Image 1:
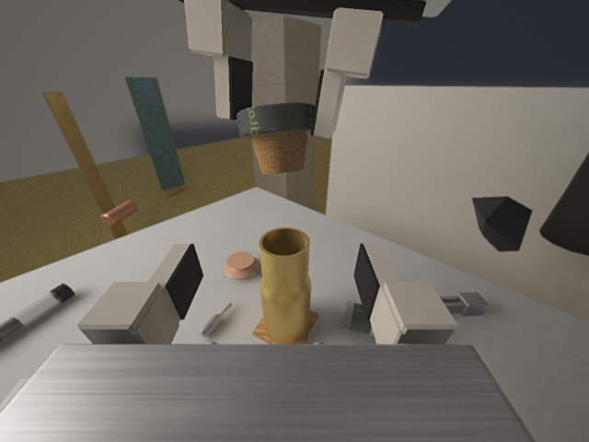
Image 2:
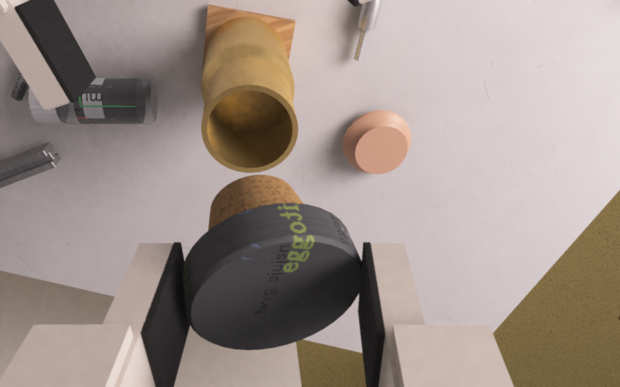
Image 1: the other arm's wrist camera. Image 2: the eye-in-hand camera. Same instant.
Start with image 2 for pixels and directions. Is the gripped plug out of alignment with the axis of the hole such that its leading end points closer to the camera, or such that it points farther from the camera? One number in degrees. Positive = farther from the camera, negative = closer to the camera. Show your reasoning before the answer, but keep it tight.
If it were straight, the gripped plug would be seen about 34° from end-on
It's seen about 45° from end-on
Its rear end leans 45 - 34 = 11° farther from the camera, so its leading end points closer to the camera
Final answer: -11
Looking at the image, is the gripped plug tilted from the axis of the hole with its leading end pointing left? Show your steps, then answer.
Leading end at (253,208)
30 mm back along its center line: (277,291)
If it were straight, that would be at (257,278)
The difference has a component of 19.5 px right
At about 4.15 px/mm, that's 19.5 / 4.15 = 4.7 mm
Its rear end leans asin(4.7 / 30) = 9° that way, so its leading end points left
Final answer: Yes
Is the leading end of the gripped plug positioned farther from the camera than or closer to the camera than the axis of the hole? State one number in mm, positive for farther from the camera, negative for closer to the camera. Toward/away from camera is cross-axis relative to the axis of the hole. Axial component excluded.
0.1
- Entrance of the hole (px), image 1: (284,241)
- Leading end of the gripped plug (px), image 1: (283,170)
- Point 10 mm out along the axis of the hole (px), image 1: (284,229)
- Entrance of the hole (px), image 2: (250,131)
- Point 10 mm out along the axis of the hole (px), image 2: (250,142)
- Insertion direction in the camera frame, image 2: [-0.12, -0.53, 0.84]
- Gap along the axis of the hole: 52.7 mm
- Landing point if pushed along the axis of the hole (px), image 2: (250,131)
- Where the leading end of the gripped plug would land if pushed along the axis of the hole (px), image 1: (284,241)
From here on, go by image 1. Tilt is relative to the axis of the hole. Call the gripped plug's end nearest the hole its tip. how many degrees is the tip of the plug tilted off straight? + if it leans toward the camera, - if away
+13°
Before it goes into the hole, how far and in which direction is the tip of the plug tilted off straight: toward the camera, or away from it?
13° toward the camera
